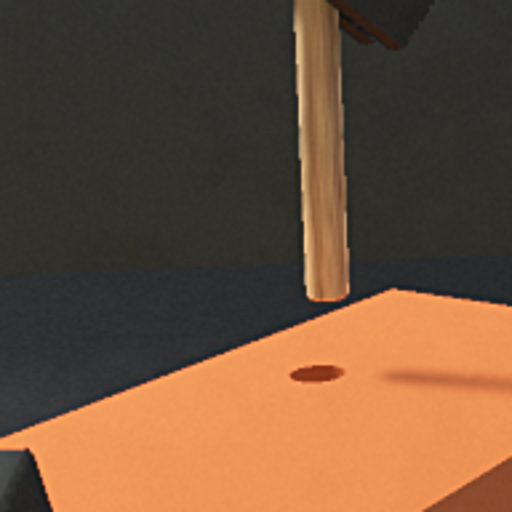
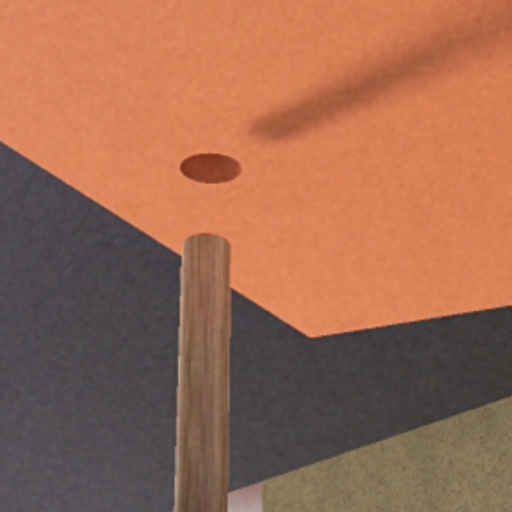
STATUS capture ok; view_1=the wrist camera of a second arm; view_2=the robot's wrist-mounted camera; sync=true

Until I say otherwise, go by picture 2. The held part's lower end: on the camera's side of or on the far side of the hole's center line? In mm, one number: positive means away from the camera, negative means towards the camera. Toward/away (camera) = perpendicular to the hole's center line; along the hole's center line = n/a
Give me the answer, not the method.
-1.8
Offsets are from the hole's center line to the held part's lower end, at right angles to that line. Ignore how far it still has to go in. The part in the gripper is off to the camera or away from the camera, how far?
To the camera, 1.8 mm.
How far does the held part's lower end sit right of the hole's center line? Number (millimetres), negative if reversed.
-0.3
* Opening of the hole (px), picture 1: [317, 373]
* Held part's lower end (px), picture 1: [327, 297]
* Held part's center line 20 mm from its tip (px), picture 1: [321, 134]
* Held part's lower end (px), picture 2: [206, 241]
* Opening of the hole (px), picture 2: [210, 168]
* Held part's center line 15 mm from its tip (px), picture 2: [203, 382]
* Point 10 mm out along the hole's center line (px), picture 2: [209, 254]
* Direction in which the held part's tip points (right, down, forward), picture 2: [0.00, -0.96, 0.29]
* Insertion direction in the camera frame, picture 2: [0.00, -0.96, 0.29]
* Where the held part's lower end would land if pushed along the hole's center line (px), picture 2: [208, 160]
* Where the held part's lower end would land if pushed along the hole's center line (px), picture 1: [330, 370]
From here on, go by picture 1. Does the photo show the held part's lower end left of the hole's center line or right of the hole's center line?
Right
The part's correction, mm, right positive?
-1.6 mm
